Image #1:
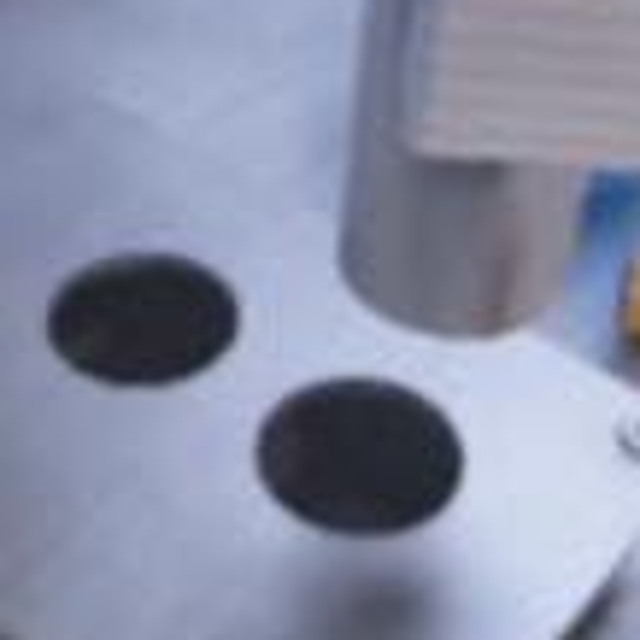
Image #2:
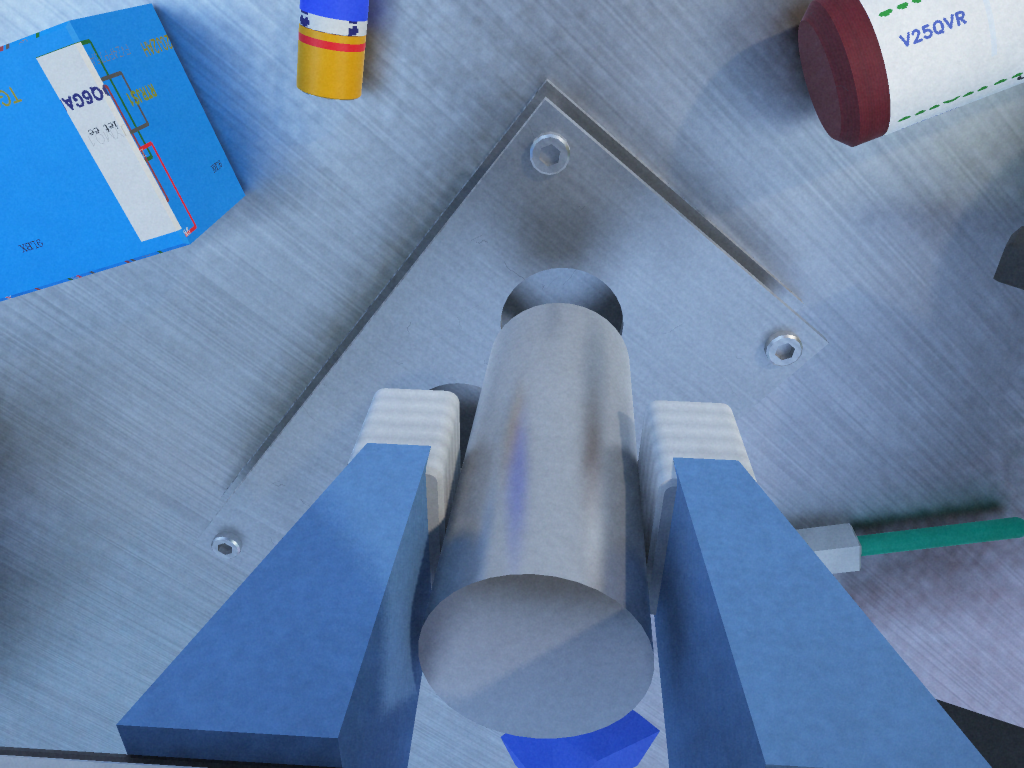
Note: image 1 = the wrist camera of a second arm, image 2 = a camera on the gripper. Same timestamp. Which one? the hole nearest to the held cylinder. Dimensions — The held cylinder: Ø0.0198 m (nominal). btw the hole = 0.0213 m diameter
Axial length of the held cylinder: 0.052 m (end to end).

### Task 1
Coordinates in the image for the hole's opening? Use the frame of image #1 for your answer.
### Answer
(360, 453)

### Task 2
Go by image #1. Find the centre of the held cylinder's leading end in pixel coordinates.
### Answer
(449, 263)

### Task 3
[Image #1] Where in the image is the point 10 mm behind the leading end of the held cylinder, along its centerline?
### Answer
(465, 171)

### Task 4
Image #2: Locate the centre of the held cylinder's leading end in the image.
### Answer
(559, 367)

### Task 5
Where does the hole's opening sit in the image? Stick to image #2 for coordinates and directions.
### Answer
(561, 325)

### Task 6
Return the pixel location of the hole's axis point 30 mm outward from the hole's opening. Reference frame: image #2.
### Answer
(562, 421)

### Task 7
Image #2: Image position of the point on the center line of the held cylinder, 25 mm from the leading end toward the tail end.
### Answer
(550, 471)

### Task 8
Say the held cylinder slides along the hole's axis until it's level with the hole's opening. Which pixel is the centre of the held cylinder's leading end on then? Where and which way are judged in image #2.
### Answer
(559, 293)

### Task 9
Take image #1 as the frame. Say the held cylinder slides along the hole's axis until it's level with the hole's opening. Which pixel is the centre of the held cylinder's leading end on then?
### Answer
(419, 450)

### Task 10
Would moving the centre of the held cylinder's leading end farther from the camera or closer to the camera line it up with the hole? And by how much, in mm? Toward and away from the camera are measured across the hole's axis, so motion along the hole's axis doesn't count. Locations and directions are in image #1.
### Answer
1.5 mm closer

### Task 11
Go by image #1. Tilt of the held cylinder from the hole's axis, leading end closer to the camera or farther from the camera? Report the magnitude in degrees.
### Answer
2° closer

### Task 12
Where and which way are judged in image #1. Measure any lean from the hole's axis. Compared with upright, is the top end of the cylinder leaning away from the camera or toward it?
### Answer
away

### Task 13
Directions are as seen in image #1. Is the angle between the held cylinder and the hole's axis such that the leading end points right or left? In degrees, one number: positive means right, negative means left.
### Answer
-1

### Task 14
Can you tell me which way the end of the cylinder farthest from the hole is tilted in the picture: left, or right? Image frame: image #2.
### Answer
Left

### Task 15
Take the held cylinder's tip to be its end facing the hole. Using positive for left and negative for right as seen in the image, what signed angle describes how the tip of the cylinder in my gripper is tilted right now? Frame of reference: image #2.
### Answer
-2°
